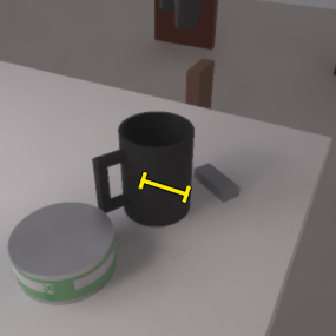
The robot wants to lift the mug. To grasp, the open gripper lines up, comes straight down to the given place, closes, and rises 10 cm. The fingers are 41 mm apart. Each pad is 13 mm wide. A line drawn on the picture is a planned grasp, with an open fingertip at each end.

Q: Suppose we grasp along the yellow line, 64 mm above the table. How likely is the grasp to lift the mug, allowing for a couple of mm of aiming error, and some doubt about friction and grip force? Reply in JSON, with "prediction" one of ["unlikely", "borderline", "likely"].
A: {"prediction": "unlikely"}
